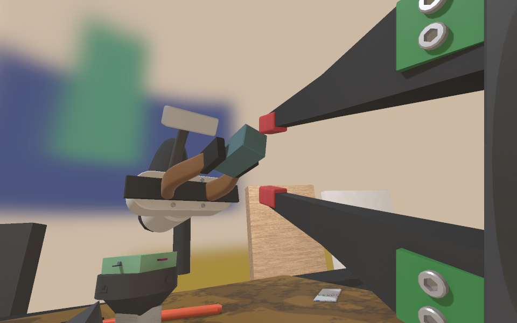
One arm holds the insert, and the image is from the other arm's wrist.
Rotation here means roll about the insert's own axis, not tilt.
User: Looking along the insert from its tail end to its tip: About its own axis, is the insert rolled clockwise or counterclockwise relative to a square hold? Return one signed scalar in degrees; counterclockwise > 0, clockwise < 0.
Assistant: 16.5
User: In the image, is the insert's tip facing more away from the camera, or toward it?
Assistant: toward
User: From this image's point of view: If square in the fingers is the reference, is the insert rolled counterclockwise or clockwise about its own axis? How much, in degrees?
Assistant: clockwise, 16.5°
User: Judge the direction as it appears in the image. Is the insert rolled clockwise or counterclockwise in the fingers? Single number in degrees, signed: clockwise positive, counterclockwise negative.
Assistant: 16.5
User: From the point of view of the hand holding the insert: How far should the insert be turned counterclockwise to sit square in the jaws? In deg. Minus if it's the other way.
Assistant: -16.5
